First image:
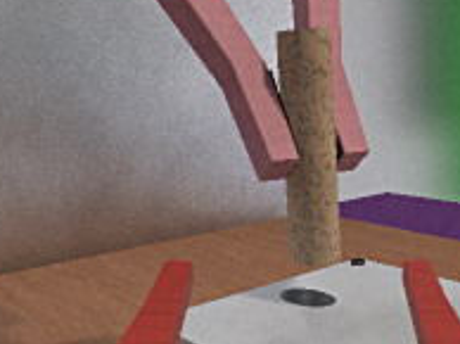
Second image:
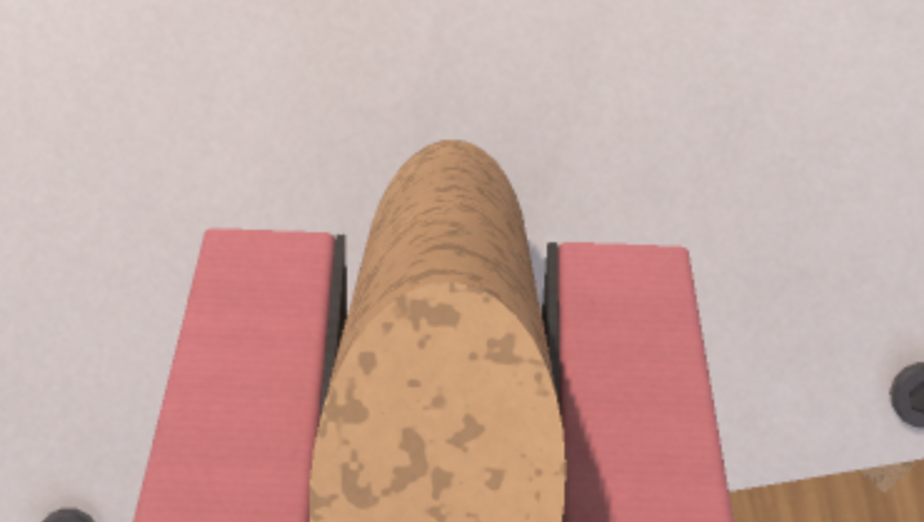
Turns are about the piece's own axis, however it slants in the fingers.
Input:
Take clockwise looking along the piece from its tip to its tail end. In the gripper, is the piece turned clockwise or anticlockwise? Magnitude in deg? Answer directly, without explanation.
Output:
2° anticlockwise
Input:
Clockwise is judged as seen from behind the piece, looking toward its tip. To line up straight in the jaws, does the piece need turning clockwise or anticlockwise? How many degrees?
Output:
2° anticlockwise
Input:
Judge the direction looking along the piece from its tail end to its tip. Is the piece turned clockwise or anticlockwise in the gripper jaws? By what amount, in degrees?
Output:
2° clockwise
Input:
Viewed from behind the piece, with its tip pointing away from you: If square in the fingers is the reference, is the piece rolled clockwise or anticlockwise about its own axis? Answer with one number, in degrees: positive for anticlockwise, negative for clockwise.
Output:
-2
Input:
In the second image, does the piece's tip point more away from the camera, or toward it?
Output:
Away
